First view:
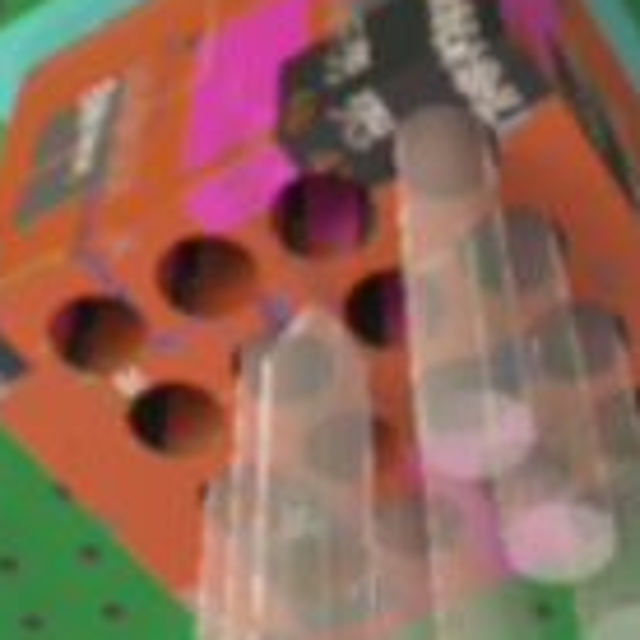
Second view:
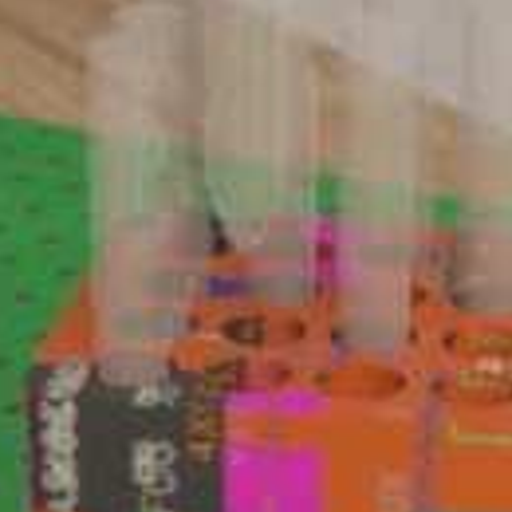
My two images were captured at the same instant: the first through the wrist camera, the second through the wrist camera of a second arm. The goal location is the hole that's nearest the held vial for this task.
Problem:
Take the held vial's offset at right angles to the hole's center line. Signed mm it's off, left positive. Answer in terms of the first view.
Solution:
0.8 mm
